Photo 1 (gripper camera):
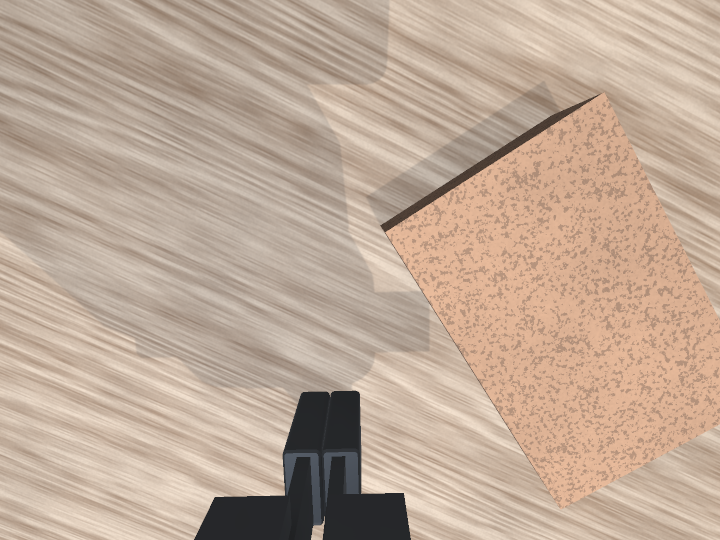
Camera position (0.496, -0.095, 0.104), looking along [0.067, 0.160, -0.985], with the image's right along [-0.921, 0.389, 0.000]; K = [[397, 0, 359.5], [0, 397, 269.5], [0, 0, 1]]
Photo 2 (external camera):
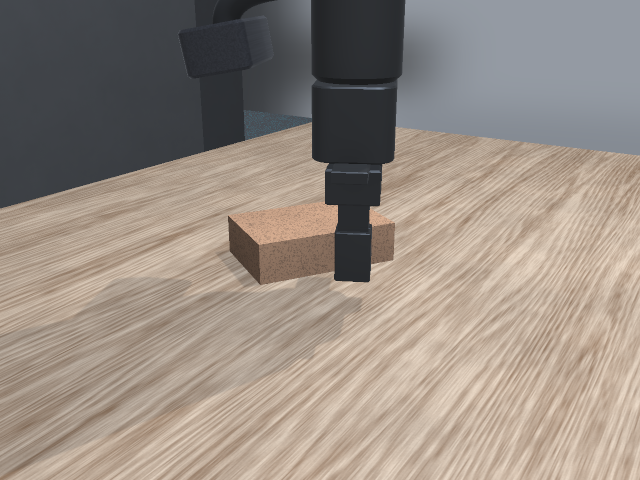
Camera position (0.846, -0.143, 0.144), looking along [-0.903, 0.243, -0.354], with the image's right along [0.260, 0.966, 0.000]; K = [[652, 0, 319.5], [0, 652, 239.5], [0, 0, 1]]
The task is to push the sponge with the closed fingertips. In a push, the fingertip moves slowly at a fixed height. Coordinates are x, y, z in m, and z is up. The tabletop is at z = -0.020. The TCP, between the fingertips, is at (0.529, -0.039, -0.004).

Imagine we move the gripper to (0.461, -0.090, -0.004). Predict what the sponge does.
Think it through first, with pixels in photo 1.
The push goes from (331, 421) to (489, 167).
In photo 1, it goes mostly up.
The center of mass is at (555, 307). Projected to the push's height, it's at (561, 310).
The push's line passes left of the center of mass.
Pushing up, left of the center of mass, turns it clockwise.
Answer: It slides, and turns clockwise by about 35° (seen from above).
